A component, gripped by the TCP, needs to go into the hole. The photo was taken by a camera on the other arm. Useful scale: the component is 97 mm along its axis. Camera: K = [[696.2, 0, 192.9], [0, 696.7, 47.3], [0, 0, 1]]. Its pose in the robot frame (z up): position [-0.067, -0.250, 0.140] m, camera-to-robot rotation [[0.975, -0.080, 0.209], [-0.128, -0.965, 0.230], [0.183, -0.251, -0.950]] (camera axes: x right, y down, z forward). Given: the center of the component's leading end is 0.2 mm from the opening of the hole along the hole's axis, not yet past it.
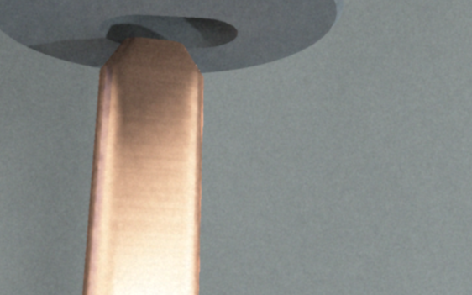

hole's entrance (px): (168, 32)
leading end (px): (153, 44)
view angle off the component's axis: 70°
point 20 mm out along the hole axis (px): (164, 202)
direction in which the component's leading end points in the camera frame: [0.03, -0.94, 0.35]
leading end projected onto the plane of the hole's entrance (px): (153, 42)
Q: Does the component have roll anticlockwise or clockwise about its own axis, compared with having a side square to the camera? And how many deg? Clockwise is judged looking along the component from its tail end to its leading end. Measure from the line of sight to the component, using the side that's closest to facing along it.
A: clockwise, 10°
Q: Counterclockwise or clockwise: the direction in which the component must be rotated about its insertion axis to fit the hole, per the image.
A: counterclockwise
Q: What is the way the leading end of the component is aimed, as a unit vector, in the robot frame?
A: [0.17, 0.98, -0.09]
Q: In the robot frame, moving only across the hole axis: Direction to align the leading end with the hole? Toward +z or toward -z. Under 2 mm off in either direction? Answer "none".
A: +z
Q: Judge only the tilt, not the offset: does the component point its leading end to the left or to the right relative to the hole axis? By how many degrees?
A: right, 1°
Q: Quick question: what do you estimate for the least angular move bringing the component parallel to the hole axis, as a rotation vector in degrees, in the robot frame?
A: [0, 0, 1]
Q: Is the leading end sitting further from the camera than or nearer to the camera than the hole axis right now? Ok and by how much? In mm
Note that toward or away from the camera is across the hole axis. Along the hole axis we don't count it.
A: further, 3.7 mm
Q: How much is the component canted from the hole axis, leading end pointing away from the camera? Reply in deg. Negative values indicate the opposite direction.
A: 1
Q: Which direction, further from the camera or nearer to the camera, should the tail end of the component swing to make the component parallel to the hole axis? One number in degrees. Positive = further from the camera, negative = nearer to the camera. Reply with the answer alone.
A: 1
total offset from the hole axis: 4.1 mm
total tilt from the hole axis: 1°
